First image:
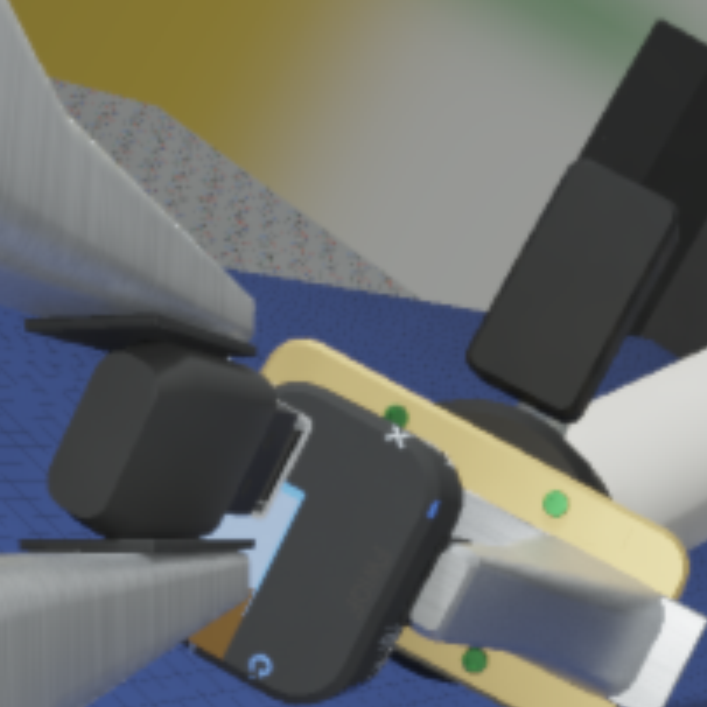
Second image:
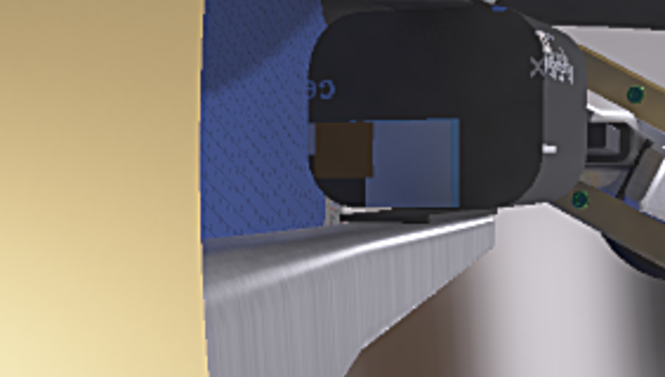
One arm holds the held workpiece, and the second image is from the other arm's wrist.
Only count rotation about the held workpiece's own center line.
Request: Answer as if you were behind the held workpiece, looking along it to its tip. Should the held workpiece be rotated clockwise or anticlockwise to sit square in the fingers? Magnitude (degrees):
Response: anticlockwise, 27.6°

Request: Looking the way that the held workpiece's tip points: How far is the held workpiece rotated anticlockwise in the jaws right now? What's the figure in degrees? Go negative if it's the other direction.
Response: -27.6

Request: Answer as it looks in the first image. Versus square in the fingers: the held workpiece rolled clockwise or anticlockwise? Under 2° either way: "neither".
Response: clockwise
